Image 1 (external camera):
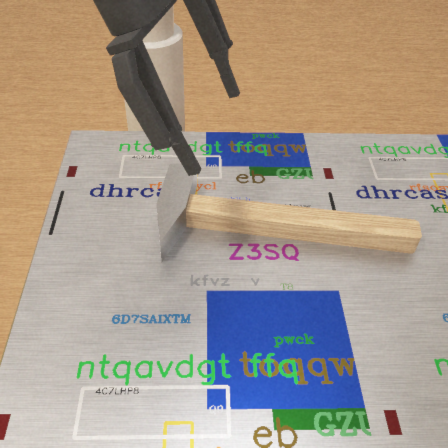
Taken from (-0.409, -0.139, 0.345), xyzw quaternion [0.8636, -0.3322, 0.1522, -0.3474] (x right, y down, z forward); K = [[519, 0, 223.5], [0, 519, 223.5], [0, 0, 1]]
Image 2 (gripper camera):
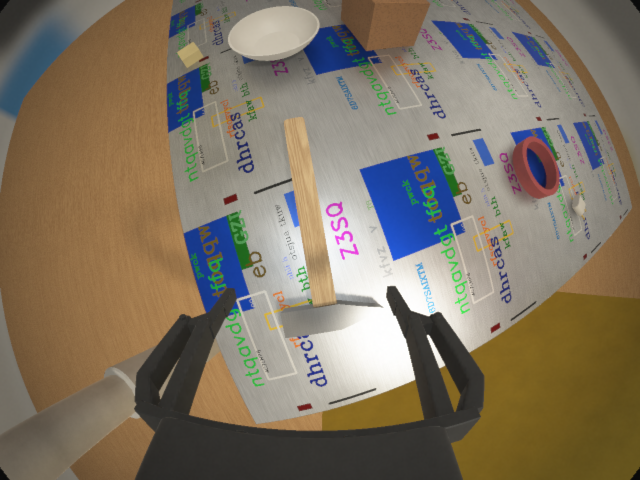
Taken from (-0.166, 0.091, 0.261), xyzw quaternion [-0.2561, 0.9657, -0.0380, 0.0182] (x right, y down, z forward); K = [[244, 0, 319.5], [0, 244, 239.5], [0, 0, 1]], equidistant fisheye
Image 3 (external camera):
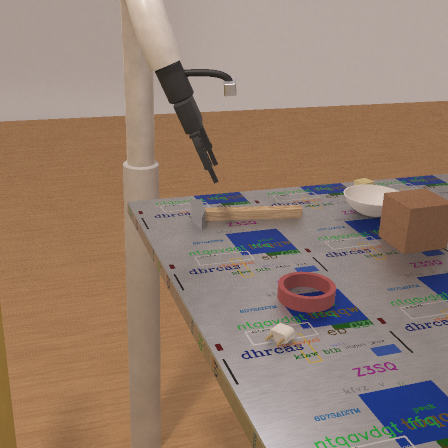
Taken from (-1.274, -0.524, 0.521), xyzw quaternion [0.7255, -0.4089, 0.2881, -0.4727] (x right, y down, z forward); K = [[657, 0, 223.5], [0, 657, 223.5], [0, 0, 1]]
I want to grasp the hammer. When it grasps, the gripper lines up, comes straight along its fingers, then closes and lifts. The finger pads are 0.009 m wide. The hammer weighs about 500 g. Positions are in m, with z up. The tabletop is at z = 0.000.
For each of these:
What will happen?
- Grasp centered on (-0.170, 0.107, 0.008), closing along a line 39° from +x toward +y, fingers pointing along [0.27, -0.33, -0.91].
It's held firmly, and lifts cleanly.
